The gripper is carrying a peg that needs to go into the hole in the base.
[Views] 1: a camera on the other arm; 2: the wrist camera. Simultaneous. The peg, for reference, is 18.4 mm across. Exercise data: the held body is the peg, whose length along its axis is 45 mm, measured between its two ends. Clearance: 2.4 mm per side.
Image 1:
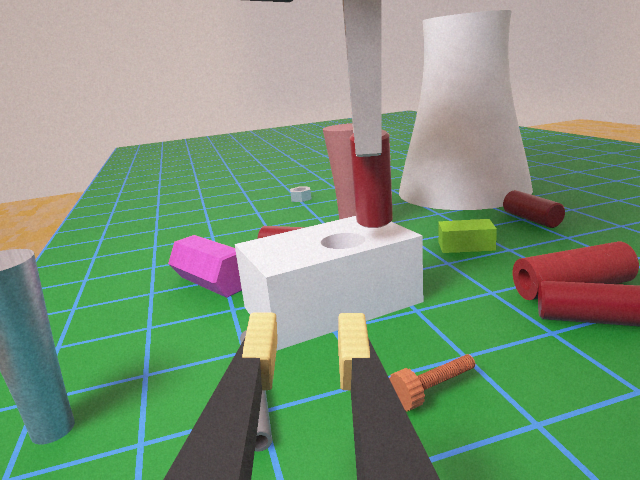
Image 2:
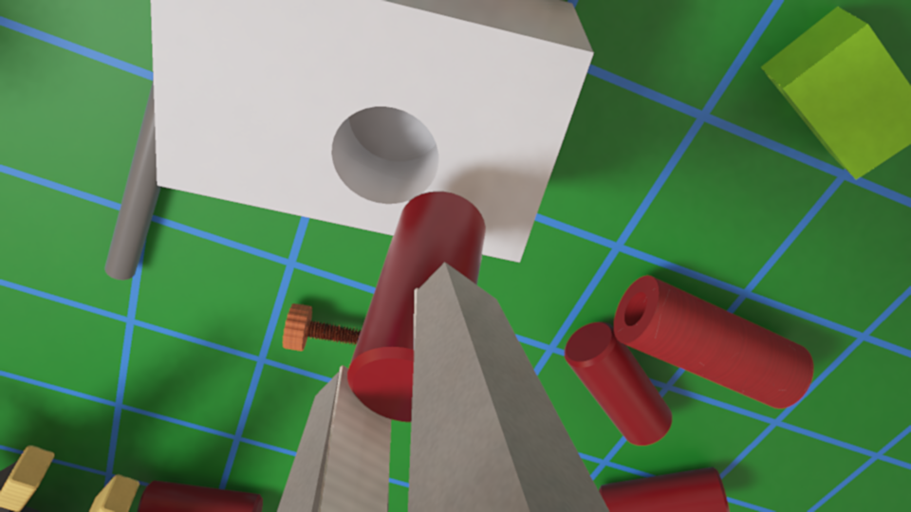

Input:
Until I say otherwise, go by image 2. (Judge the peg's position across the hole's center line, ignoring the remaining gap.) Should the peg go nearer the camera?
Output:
Yes
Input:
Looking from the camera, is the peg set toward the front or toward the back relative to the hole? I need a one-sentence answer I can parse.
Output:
It is set toward the back.
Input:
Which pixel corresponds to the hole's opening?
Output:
(385, 157)
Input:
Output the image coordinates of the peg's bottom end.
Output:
(443, 223)
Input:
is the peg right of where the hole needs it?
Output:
yes
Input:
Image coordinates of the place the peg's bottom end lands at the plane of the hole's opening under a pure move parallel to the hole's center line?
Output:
(445, 201)
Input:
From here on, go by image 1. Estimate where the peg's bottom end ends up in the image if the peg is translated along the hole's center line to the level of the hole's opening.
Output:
(375, 238)
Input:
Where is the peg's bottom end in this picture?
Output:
(374, 221)
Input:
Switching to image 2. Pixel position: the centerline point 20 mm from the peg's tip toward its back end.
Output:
(427, 287)
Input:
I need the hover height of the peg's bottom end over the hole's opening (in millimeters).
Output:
9
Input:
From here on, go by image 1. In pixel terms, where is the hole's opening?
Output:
(342, 240)
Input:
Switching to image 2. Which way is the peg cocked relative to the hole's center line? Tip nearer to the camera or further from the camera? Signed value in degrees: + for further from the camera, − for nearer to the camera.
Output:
-6
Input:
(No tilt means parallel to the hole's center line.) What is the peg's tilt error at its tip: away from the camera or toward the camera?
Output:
The tip is off by 6° toward the camera.
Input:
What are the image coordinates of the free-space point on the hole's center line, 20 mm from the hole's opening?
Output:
(371, 204)
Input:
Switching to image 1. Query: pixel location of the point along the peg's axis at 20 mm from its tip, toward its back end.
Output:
(372, 184)
